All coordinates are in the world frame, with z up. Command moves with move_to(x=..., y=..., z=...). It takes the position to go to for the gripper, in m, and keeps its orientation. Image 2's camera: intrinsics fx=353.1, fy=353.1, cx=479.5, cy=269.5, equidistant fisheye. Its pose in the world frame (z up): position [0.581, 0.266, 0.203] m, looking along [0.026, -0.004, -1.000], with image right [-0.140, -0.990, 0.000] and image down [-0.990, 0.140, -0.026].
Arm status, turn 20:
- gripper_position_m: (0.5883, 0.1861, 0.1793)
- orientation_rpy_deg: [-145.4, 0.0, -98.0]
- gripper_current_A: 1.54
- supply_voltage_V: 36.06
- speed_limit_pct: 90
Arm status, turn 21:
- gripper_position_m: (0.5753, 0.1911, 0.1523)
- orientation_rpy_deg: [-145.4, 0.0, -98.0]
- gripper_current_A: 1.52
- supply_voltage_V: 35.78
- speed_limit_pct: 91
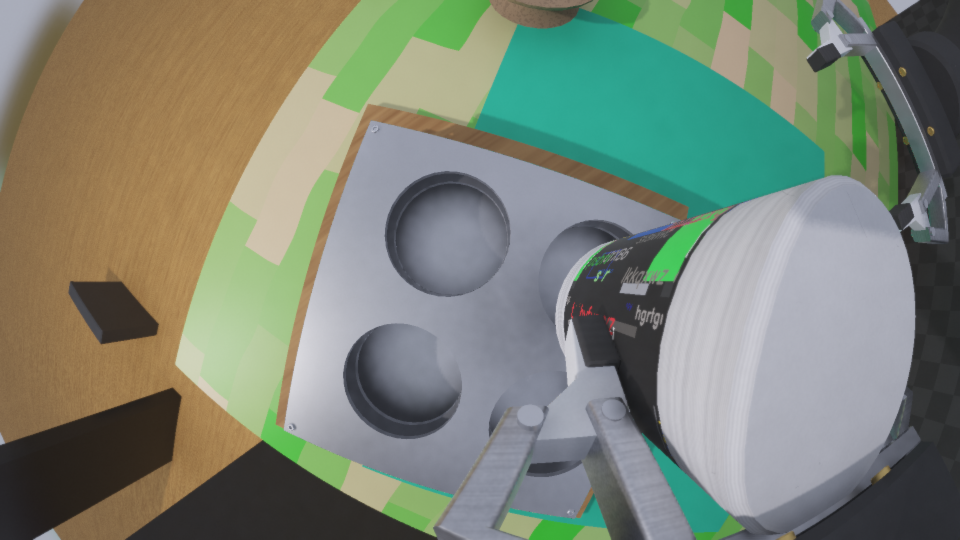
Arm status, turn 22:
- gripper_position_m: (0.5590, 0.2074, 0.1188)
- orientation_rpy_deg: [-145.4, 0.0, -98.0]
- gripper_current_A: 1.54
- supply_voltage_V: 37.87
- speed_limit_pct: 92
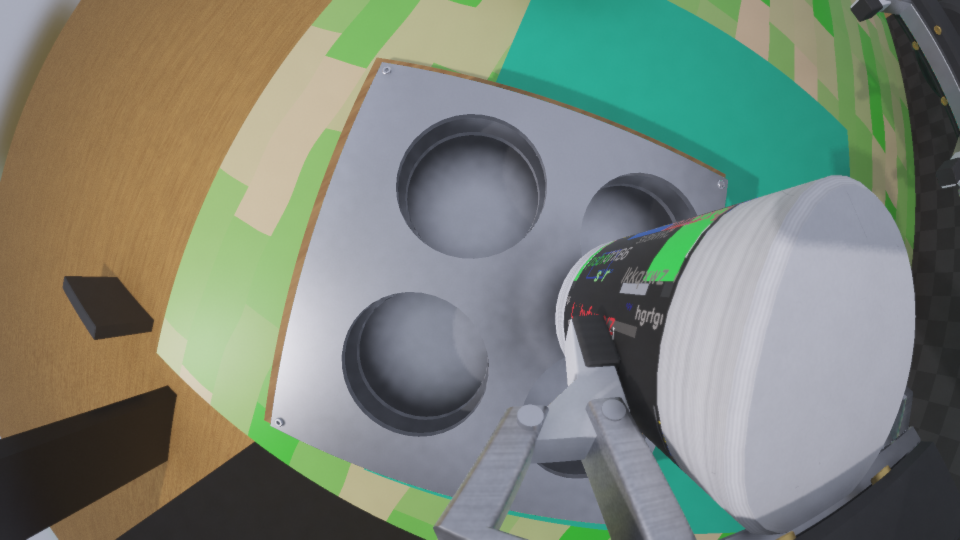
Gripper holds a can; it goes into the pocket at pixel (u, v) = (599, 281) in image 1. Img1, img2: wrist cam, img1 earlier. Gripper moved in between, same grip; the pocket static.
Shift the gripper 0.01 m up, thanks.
move_to(x=0.5590, y=0.2074, z=0.1288)

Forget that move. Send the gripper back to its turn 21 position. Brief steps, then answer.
Now at (0.5590, 0.2074, 0.1188)
Move by (0.0163, -0.0163, 0.0335)
x: 0.5590 + 0.0163 = 0.5753
y: 0.2074 - 0.0163 = 0.1911
z: 0.1188 + 0.0335 = 0.1523
=> move_to(x=0.5753, y=0.1911, z=0.1523)
